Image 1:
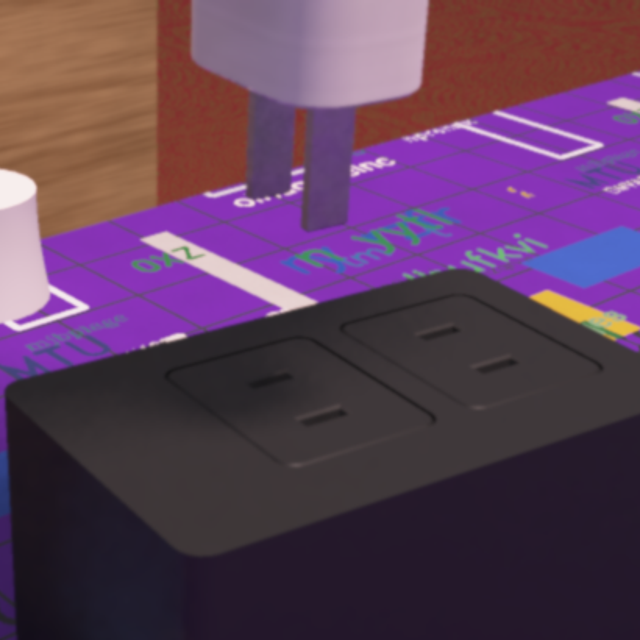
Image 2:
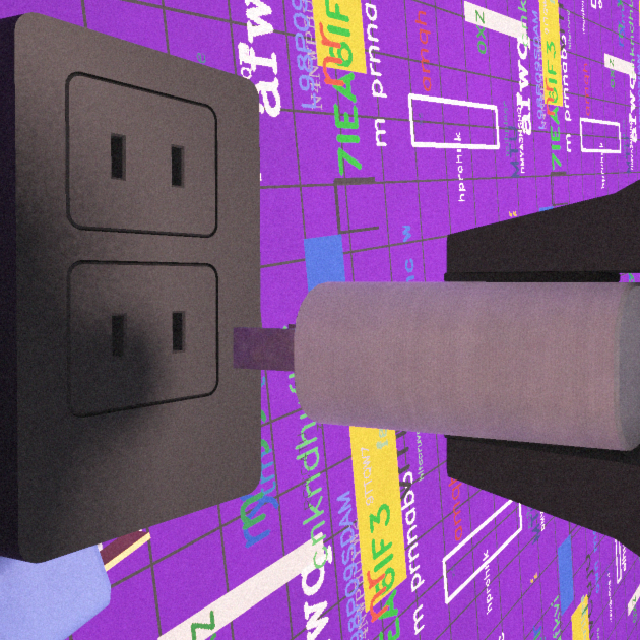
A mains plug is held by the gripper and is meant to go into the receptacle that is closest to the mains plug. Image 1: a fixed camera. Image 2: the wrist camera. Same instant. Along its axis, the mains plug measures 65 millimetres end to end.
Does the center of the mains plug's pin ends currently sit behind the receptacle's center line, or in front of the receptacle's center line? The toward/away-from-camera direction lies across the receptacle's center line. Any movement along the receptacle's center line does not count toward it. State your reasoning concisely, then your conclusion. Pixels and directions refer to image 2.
Image 2: tip at (263, 344), receptacle at (150, 333)
Image 1: tip at (295, 211), receptacle at (296, 396)
Let g be the gap along the axis, d the offset away from image 2's camera, and s the offset downward in image 2
s ≈ 1.1 mm
In image 2 it looks 16.9 mm out along the axis: 0.65 g + 0.76 d = 16.9
In image 1 it looks 24.0 mm out along the axis: 0.89 g - 0.39 d - 0.24 s = 24.0
Solving: g = 26.9 mm, d = -0.8 mm
So: in front
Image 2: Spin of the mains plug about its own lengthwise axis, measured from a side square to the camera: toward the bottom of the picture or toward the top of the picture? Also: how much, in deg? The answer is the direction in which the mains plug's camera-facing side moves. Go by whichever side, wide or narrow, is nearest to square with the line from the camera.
5° down
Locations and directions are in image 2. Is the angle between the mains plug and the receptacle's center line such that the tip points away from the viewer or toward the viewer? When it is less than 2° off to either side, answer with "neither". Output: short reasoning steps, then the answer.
If it were straight, the mains plug would be seen about 48° from end-on
It's seen about 48° from end-on
Its tail end leans 48 - 48 = 0°
So: neither
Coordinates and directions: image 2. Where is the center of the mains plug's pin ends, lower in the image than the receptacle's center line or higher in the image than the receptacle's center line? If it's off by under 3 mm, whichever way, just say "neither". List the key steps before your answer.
Tip at (263, 344), receptacle at (150, 333)
Gap along the axis ≈ 27.0 mm
Pushed straight in, it lands at (145, 340)
Its miss has a component of 6.3 px toward the bottom of the picture
Scale that way ≈ 5.63 px/mm
Offset = 6.3 / 5.63 = 1.1 mm
So: neither
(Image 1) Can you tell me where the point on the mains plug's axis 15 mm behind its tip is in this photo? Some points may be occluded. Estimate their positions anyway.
(301, 99)
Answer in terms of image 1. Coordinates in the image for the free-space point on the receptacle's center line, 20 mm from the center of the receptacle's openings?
(303, 262)
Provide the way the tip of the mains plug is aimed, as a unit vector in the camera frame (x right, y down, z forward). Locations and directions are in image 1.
[-0.01, 0.87, 0.49]
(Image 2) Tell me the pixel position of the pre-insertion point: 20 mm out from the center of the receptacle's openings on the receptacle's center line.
(235, 337)
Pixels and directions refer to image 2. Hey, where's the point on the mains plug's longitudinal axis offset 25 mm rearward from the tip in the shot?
(392, 350)
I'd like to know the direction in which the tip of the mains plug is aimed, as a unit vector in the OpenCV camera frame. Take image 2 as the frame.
[-0.91, 0.00, 0.41]
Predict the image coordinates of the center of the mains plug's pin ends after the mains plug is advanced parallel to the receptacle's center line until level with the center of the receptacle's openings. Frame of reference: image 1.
(286, 395)
